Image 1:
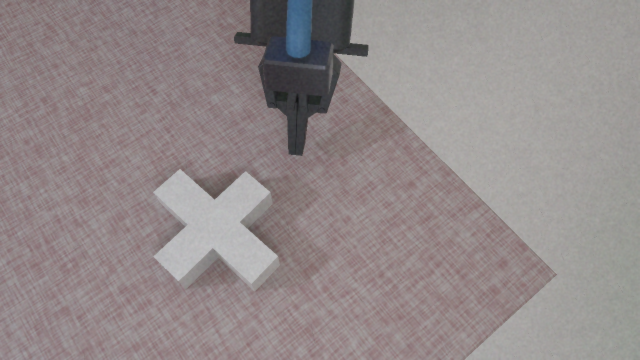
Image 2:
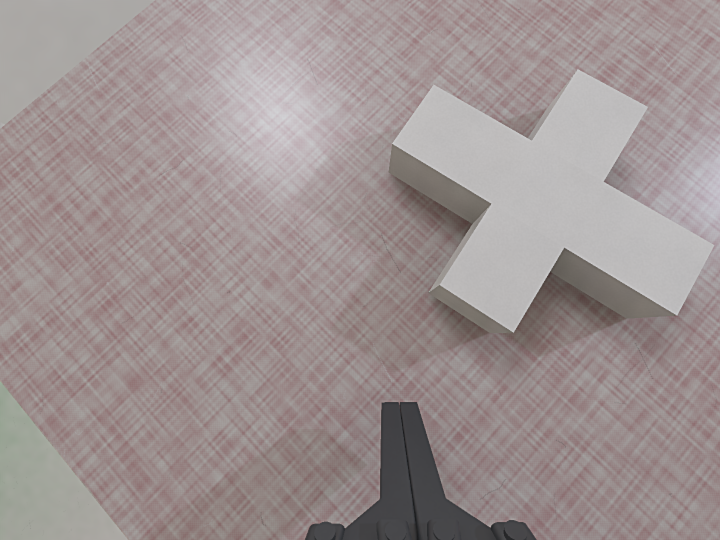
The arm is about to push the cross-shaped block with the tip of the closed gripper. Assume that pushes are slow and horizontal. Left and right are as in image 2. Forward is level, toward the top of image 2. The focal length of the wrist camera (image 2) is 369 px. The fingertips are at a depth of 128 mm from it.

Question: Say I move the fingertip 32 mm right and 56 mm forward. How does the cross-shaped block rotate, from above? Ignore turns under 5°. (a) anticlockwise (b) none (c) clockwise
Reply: b

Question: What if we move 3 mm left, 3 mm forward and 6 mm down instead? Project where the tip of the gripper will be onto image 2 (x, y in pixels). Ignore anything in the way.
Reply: (389, 414)

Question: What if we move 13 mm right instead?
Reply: (435, 428)
